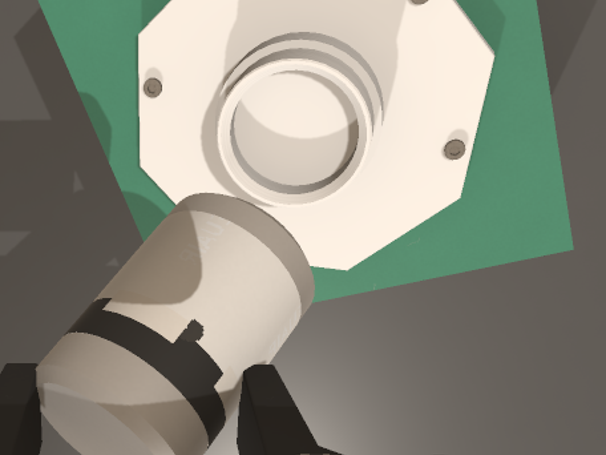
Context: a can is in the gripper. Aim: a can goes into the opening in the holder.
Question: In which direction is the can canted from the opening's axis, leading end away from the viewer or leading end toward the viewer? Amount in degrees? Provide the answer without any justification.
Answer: Toward, 24°
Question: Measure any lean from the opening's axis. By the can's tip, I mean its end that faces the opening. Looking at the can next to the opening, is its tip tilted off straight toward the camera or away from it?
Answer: Its tip is tilted off toward the camera.
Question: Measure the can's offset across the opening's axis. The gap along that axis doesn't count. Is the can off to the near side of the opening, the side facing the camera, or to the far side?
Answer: near
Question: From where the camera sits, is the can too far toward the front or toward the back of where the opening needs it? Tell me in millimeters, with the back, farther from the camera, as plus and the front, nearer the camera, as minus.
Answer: -4.5 mm
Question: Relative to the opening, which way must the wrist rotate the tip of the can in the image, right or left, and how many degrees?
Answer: Left, 16 degrees
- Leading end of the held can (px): [245, 252]
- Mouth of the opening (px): [291, 138]
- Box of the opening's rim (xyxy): [228, 73, 357, 197]
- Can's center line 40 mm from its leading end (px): [119, 412]
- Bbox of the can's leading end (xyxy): [185, 195, 310, 305]
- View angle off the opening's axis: 22°
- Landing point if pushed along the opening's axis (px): [293, 119]
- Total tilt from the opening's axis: 28°
